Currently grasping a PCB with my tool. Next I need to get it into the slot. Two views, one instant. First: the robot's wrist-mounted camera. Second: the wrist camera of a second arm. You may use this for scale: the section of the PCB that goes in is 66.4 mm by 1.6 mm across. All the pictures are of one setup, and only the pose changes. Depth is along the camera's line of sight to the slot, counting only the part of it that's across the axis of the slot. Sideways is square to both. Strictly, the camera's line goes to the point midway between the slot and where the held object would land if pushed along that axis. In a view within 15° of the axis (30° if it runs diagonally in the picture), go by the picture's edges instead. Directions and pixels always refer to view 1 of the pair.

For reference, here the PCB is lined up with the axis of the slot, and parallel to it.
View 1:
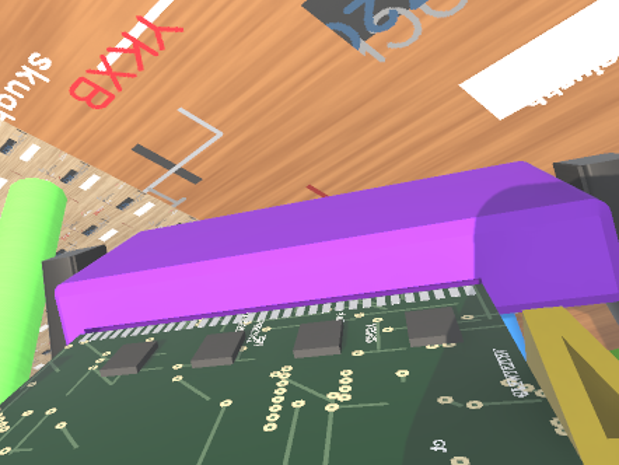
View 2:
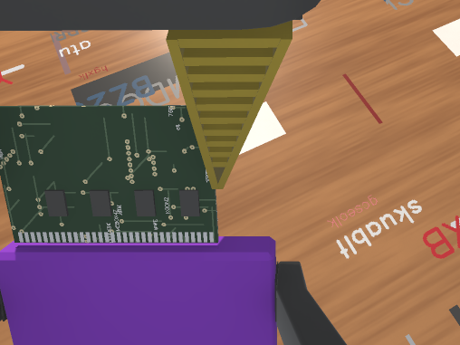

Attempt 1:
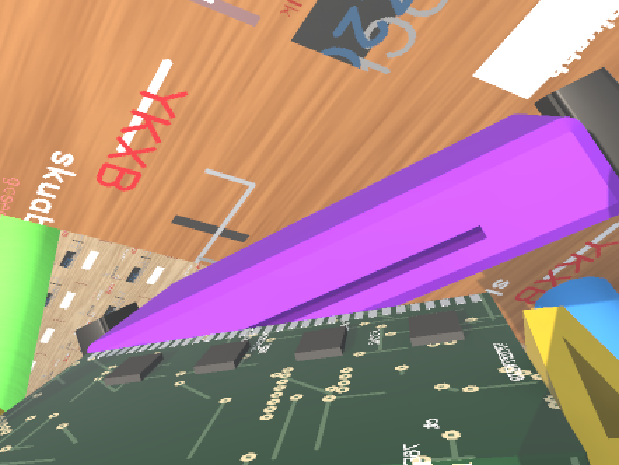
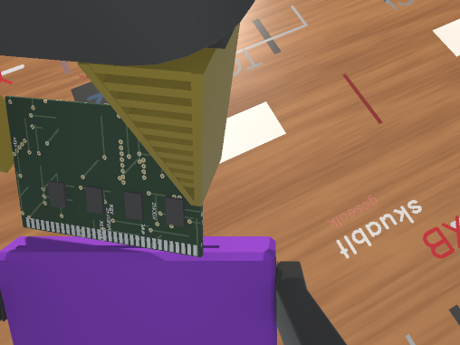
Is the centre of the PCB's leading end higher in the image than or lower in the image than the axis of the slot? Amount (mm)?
lower, 1.4 mm
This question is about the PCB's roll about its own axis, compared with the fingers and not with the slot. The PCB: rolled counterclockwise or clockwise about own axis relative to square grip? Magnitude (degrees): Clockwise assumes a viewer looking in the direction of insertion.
counterclockwise, 2°
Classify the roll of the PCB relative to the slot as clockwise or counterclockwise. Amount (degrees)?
clockwise, 14°
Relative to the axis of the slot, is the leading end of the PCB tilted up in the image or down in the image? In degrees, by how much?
down, 3°
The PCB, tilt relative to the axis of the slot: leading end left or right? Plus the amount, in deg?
left, 1°
